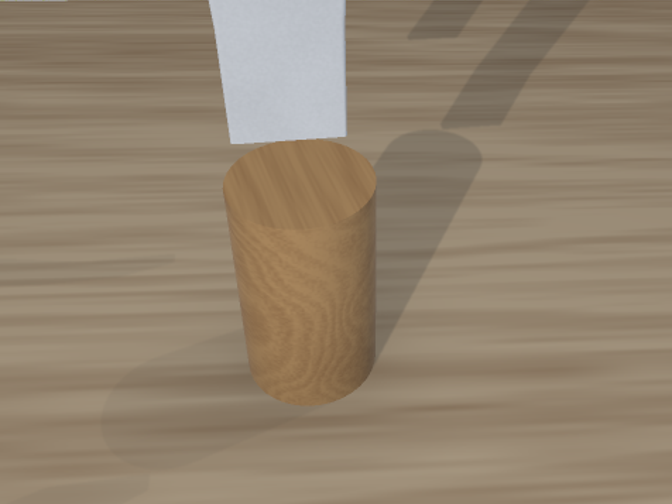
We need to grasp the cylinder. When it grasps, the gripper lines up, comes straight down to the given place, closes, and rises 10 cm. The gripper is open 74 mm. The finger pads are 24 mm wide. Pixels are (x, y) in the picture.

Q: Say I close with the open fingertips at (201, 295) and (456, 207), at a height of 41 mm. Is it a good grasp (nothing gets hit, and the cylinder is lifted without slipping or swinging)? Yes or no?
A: Yes
